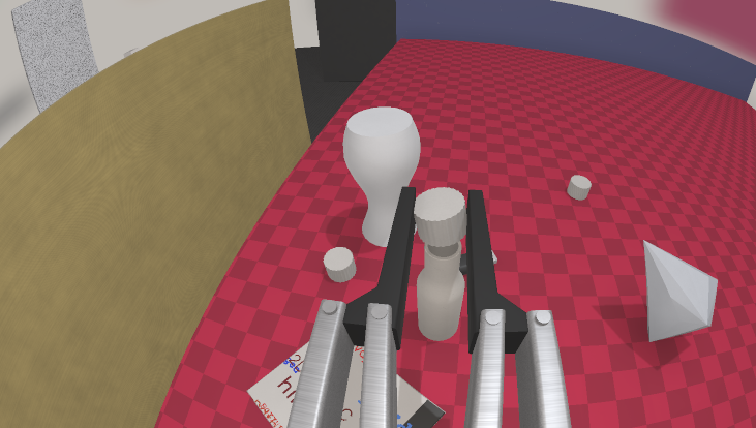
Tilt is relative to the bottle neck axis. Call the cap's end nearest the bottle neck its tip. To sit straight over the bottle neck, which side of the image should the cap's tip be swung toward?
Left
